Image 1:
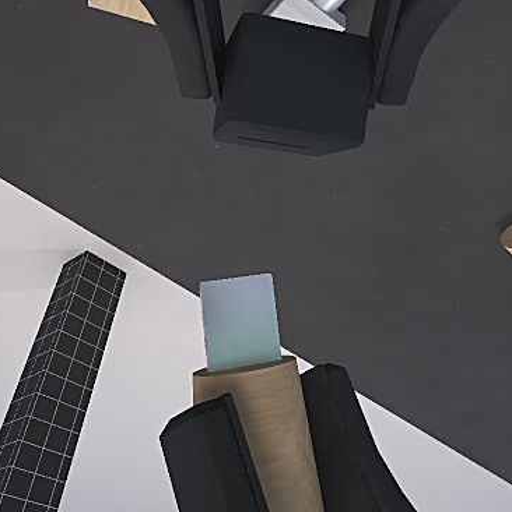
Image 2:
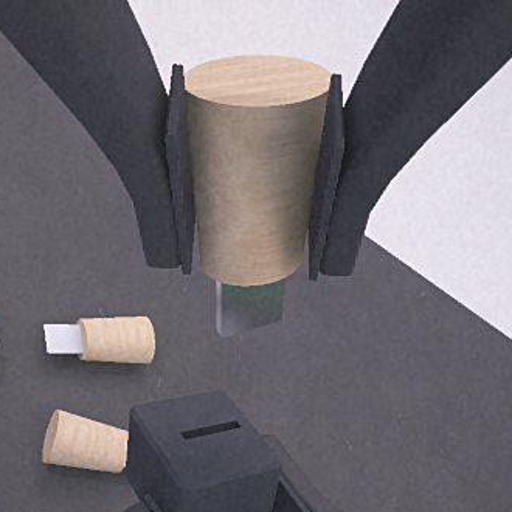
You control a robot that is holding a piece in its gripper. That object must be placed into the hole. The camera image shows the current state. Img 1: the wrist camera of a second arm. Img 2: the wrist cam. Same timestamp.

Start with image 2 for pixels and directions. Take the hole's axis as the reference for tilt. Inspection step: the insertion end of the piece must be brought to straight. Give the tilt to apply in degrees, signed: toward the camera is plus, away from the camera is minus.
13°

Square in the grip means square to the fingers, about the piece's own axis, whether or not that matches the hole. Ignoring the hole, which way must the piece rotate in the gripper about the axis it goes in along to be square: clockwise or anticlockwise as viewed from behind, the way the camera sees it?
clockwise

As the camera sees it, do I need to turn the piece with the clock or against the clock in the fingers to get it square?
with

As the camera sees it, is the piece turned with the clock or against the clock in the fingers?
against

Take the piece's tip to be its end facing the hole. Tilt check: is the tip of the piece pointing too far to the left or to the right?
right

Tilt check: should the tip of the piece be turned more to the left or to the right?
left

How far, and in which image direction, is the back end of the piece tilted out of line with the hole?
6° to the left

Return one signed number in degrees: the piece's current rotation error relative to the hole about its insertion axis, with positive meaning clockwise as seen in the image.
3

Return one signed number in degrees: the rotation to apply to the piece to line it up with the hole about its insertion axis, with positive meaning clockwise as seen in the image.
-3

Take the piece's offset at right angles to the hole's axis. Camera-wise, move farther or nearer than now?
Nearer

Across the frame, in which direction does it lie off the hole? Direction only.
right

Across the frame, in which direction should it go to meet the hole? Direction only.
left
